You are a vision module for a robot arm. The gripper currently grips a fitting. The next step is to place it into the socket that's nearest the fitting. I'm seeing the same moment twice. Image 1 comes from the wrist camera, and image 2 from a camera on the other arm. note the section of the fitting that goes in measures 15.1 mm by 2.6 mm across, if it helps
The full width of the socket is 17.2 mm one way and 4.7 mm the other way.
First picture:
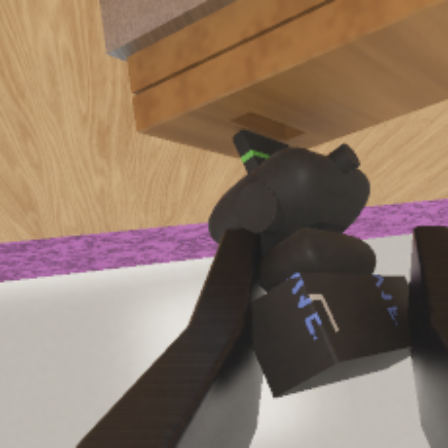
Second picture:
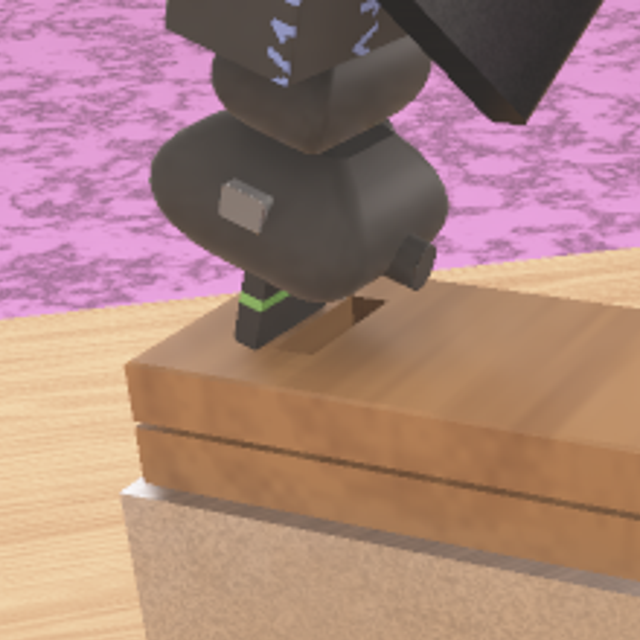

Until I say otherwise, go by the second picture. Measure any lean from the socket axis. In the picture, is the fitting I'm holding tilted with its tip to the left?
Yes
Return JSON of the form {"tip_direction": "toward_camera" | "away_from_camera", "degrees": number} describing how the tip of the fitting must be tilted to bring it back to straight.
{"tip_direction": "toward_camera", "degrees": 9}
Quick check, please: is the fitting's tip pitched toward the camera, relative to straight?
No
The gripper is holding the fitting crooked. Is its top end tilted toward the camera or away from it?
toward
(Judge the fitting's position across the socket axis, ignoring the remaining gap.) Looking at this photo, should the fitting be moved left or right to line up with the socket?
It should be moved right.
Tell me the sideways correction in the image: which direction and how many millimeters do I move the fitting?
Right, 5.4 mm
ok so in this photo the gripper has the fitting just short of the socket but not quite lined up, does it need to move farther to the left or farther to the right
farther to the right
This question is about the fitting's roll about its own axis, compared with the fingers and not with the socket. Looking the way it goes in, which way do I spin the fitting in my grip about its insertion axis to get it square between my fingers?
Clockwise
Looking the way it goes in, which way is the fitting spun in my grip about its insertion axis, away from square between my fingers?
Counterclockwise
